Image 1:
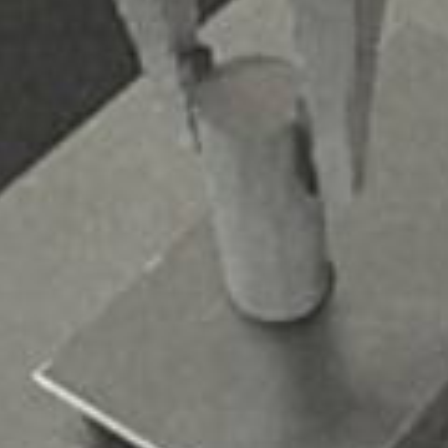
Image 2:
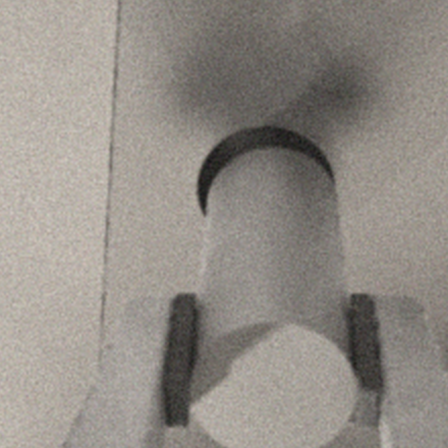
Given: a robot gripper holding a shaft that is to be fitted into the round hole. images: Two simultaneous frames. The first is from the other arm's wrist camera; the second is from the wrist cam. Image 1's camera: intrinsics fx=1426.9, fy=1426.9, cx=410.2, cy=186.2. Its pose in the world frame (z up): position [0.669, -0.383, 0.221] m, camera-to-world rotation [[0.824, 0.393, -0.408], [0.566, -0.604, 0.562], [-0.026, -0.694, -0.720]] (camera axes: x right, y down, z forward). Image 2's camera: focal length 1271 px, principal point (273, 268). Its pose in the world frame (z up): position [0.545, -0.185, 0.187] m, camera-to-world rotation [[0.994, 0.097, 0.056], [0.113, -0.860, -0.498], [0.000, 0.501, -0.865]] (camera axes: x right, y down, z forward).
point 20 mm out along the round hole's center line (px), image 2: (265, 260)
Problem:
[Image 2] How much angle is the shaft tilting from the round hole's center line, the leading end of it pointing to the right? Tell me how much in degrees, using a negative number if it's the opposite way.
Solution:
0
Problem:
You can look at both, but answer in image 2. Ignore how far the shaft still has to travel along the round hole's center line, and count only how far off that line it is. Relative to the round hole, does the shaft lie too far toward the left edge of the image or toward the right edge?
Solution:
It lies too far toward the right edge.
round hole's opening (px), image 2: (265, 190)
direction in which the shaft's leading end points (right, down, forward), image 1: [0.03, 0.69, 0.72]
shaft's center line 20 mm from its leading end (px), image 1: (268, 202)
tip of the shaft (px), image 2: (273, 207)
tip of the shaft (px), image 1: (279, 280)
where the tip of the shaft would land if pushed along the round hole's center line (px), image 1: (280, 288)
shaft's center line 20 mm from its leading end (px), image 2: (273, 280)
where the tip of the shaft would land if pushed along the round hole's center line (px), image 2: (273, 200)
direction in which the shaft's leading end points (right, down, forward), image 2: [0.00, -0.50, 0.87]
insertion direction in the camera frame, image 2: [0.00, -0.50, 0.87]
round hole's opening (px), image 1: (280, 280)
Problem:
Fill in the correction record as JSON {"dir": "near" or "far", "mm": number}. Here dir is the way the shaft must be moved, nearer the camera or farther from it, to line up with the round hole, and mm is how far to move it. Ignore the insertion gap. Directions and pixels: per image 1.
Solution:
{"dir": "far", "mm": 2}
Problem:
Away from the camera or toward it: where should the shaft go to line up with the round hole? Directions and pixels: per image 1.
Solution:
Away from it
